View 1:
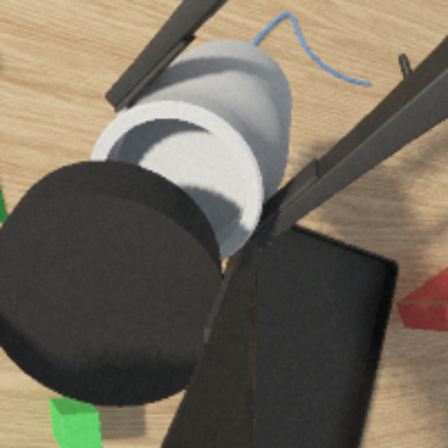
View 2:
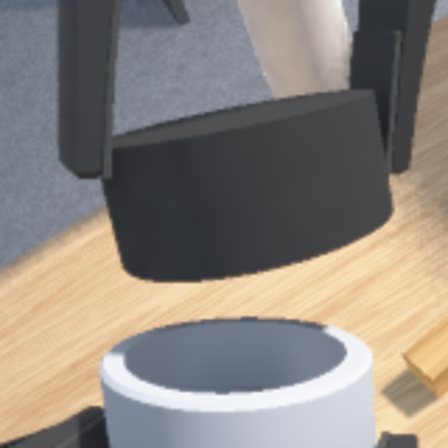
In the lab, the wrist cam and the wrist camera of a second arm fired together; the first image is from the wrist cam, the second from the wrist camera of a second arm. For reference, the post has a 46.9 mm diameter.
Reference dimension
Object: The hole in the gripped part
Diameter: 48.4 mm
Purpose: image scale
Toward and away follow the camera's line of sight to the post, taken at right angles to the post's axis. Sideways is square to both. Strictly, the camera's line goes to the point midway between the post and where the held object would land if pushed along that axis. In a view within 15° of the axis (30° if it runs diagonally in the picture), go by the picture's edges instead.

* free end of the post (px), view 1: [172, 190]
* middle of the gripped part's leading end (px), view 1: [111, 263]
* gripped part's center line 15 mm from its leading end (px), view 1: [105, 294]
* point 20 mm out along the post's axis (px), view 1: [154, 219]
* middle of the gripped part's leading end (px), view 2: [257, 233]
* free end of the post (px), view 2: [234, 352]
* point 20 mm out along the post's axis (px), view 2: [227, 235]
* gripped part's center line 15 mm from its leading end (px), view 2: [240, 155]
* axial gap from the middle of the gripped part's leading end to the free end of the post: 17.5 mm
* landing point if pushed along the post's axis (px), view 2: [261, 323]
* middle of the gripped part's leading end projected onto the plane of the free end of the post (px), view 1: [130, 235]

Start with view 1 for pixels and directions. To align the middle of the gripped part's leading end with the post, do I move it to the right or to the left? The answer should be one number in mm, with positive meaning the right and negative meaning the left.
12.4

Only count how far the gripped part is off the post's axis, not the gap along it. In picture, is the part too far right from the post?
No

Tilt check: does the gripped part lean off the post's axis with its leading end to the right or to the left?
left

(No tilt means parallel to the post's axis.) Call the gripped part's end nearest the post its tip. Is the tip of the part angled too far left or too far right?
Too far left

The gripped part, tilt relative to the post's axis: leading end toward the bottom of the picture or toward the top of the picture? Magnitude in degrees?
1 degree up

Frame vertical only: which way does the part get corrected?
Toward the top

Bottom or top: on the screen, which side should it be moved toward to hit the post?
top

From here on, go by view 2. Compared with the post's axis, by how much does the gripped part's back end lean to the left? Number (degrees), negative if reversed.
11

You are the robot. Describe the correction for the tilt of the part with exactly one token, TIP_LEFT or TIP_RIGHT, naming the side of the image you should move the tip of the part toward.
TIP_LEFT
